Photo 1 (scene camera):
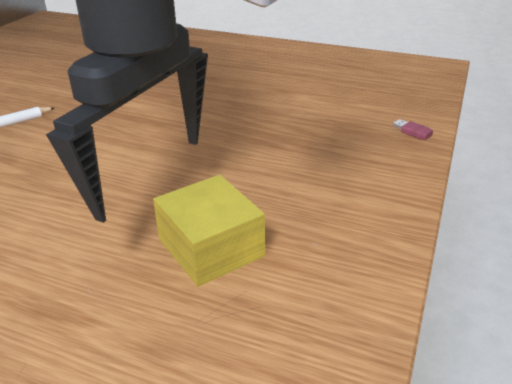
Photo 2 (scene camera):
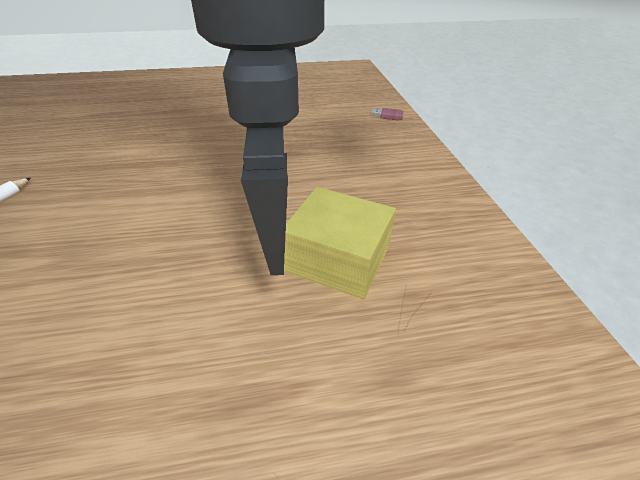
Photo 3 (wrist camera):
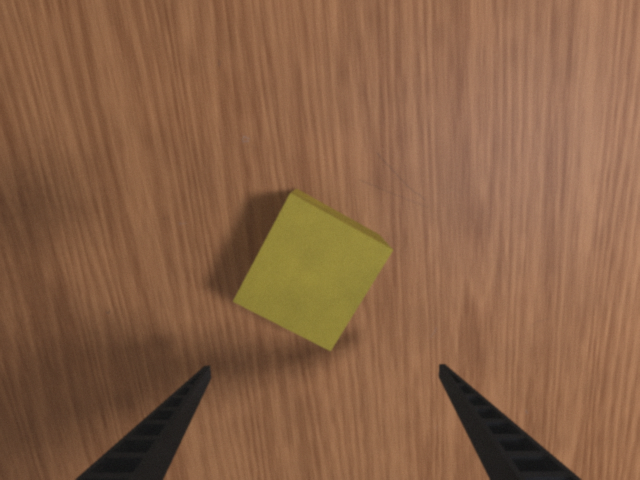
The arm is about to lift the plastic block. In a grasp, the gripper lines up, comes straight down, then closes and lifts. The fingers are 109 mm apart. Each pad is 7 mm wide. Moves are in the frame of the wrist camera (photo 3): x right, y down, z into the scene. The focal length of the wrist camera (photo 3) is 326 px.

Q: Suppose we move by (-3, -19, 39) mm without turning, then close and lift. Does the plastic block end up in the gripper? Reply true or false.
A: false

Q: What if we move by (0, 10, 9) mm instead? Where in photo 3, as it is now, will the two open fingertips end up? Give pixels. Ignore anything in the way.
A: (217, 383) and (432, 382)

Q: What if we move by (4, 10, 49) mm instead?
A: (243, 355) and (416, 354)
